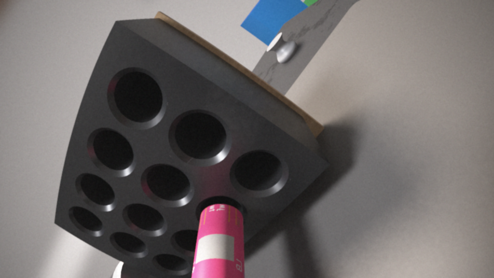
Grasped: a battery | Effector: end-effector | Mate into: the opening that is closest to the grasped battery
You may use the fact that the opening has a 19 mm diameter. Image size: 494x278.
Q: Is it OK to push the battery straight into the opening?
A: Yes. It's lined up and straight, so push it straight in.
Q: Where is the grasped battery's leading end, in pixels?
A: [221, 218]
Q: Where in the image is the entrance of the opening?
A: [221, 215]
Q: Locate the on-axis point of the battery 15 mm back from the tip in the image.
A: [220, 246]
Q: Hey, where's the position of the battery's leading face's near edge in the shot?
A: [222, 203]
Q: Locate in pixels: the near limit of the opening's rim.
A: [222, 199]
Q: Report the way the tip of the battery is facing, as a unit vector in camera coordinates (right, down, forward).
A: [-0.03, -0.47, 0.88]
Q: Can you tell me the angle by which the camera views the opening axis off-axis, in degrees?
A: 46
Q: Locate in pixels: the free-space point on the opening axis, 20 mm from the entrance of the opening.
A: [219, 251]
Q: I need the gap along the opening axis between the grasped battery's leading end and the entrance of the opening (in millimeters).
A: 2
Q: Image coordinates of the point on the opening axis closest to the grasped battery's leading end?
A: [221, 218]
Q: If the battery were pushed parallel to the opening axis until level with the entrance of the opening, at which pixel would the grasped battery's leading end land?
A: [222, 215]
